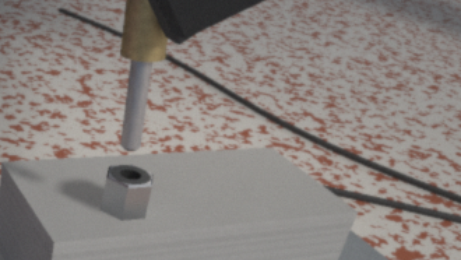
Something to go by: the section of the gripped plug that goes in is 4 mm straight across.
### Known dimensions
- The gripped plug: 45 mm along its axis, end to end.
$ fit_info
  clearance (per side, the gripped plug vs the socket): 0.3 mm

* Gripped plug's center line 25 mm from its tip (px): [147, 16]
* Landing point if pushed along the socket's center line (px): [124, 179]
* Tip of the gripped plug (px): [130, 148]

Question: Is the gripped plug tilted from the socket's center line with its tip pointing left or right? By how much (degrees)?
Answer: Right, 3°

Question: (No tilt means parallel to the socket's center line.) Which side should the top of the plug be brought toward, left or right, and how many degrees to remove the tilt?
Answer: Right, 3°
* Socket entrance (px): [130, 174]

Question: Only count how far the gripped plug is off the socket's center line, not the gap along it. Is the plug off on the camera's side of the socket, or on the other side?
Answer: the camera's side

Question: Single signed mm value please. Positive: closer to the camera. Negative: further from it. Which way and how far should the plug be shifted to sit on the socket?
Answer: -2.6
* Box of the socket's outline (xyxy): [119, 169, 141, 179]
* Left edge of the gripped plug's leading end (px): [123, 147]

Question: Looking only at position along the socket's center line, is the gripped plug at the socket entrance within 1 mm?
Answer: No
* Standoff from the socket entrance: 6.8 mm

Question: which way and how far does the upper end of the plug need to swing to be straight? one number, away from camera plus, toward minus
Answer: -2°
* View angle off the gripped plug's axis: 69°
